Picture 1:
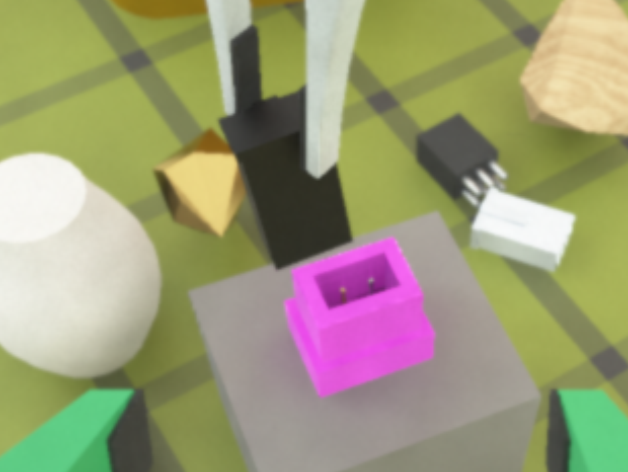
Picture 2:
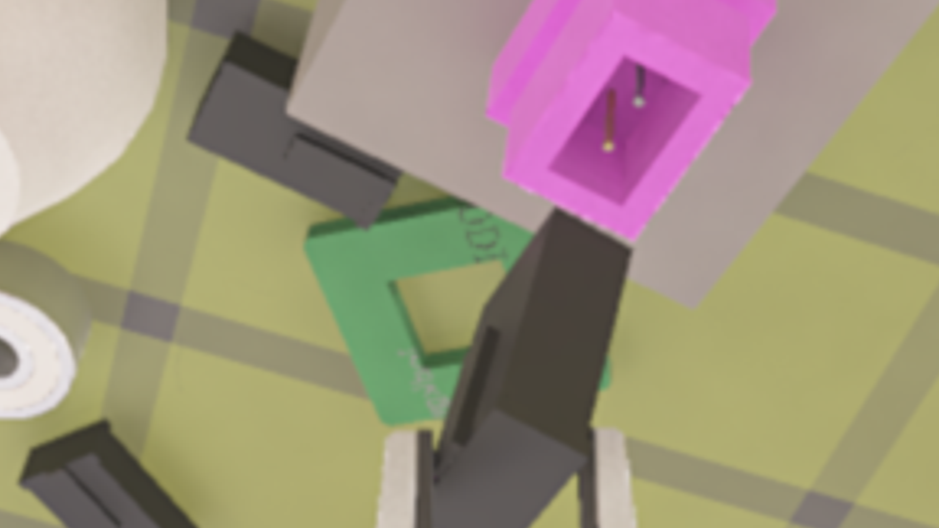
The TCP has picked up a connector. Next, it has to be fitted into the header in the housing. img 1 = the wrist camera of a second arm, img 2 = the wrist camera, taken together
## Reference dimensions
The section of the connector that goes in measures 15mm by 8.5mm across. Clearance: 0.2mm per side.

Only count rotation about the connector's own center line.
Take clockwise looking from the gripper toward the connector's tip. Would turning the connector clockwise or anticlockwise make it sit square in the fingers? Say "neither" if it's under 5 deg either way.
anticlockwise
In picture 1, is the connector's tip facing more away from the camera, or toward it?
away
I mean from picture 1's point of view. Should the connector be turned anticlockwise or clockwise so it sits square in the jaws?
anticlockwise
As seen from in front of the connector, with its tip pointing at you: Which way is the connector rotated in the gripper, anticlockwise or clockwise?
anticlockwise
